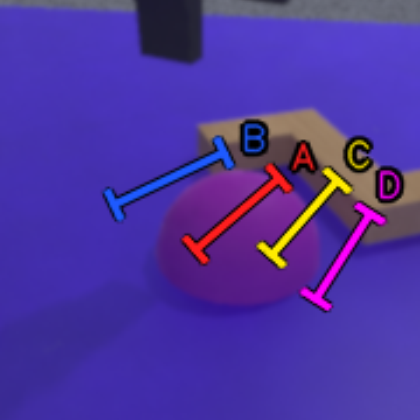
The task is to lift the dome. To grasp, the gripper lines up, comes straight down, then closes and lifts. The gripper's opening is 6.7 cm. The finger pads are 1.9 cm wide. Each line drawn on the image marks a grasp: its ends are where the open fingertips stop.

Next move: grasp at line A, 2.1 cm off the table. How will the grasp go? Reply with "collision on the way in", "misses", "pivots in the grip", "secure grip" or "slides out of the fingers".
slides out of the fingers
